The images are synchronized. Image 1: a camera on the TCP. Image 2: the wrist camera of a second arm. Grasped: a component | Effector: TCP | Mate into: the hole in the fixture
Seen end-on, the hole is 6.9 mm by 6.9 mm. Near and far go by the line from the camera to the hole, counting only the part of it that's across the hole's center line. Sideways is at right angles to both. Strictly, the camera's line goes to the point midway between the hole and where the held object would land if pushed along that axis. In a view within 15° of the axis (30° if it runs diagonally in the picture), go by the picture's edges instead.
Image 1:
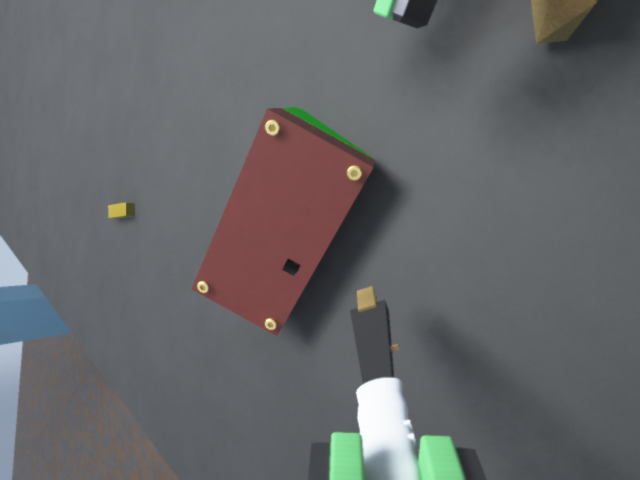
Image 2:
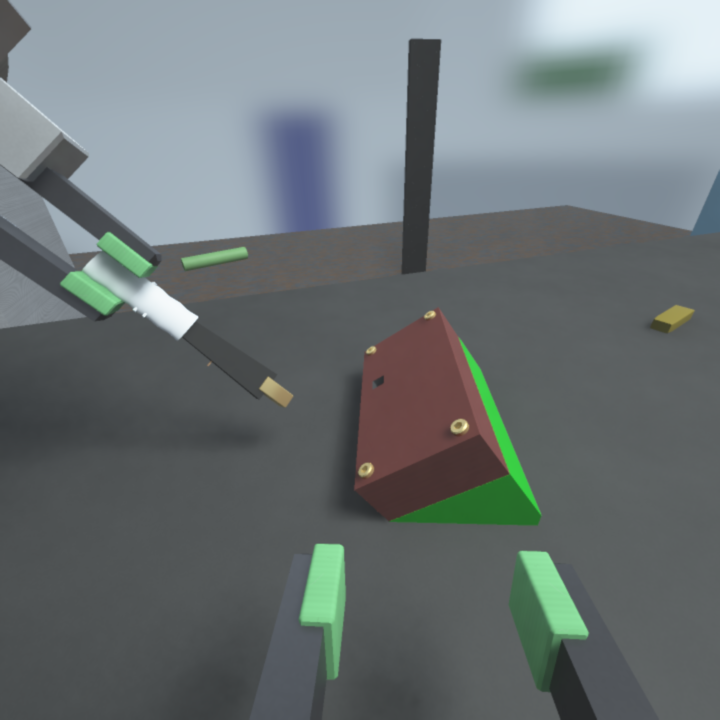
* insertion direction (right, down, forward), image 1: [0.18, -0.34, 0.92]
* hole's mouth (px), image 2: [378, 382]
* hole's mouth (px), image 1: [291, 267]
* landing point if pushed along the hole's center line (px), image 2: [323, 436]
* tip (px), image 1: [367, 295]

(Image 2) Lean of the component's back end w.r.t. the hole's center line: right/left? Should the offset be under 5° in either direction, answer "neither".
left

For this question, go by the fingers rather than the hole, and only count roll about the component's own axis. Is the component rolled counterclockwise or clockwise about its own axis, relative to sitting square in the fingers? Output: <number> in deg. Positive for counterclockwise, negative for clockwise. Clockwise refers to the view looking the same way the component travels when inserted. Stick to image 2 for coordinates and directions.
20
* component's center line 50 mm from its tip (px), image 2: [187, 328]
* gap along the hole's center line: 25.5 mm
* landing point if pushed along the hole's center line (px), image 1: [370, 268]
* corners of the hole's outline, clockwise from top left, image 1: [287, 257], [301, 265], [294, 276], [281, 269]
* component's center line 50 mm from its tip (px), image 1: [379, 388]
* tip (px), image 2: [286, 401]

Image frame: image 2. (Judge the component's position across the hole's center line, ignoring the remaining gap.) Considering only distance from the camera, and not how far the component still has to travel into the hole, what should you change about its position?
Move it farther from the camera

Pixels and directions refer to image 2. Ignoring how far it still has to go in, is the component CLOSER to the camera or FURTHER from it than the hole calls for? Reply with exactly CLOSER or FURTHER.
CLOSER
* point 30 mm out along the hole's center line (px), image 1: [272, 298]
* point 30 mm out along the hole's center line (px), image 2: [339, 337]

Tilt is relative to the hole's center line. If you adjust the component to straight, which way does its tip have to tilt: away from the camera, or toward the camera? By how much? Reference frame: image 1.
Toward the camera, 2 degrees

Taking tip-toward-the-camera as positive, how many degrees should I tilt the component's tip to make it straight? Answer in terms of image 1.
2 degrees

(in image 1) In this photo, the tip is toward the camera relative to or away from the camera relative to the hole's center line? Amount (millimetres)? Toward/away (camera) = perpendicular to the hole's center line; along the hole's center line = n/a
toward, 13.8 mm
